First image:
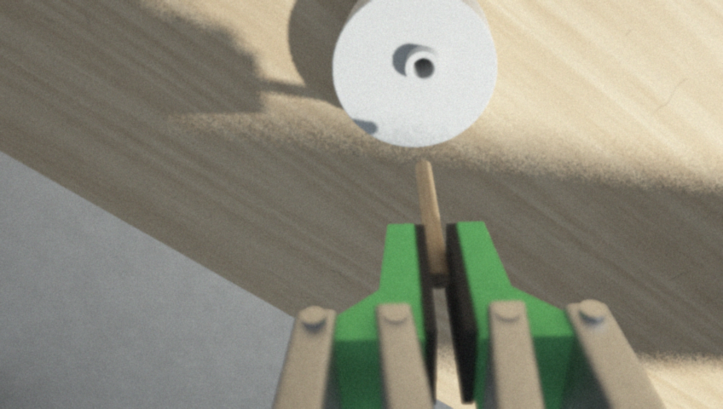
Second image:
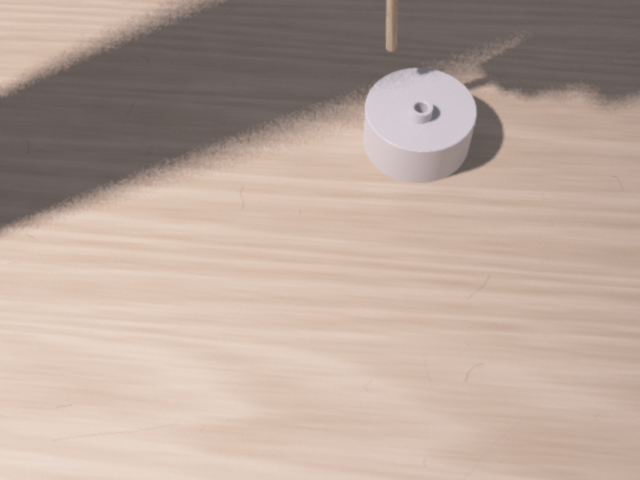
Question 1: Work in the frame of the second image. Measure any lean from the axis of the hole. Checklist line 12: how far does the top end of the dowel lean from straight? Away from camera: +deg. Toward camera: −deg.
-4°
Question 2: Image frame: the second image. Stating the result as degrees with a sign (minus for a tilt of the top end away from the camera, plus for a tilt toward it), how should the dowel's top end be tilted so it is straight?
-4°
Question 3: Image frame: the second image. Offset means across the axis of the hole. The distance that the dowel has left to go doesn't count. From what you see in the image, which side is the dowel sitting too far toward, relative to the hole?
The left
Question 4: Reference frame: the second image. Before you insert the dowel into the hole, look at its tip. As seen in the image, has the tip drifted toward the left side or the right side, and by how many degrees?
The right side, 3 degrees
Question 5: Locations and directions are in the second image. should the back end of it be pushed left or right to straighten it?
right
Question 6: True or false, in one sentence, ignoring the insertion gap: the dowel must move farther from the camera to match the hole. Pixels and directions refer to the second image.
False, it must not move farther from the camera.
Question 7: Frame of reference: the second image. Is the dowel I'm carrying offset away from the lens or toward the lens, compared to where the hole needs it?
It's offset away from the lens.
